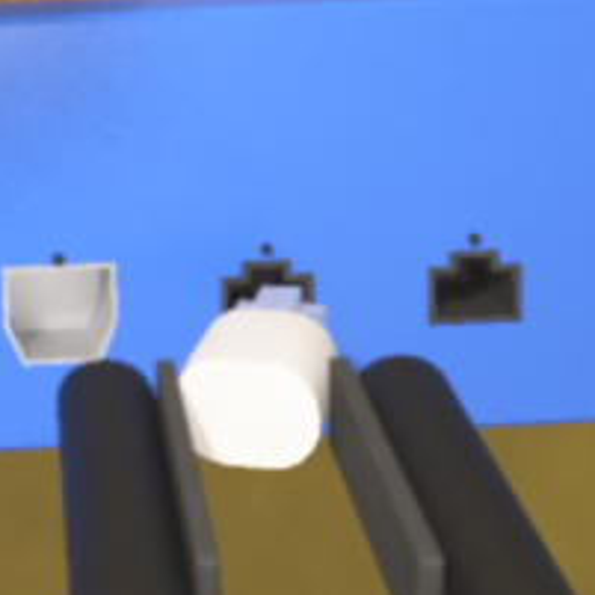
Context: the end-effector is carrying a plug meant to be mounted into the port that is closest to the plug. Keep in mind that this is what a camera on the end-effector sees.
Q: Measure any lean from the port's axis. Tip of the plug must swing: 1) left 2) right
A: 1
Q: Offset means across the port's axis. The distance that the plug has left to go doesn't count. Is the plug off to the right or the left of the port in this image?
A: The left
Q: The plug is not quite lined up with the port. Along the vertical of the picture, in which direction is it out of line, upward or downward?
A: Upward
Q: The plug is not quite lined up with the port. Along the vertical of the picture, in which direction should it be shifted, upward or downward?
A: Downward
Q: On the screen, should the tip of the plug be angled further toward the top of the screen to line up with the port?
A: Yes
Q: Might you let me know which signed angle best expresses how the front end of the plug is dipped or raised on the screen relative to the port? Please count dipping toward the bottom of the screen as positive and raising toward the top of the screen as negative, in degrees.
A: +5°
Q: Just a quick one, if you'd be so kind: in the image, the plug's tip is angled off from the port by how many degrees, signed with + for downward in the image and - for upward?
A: +5°
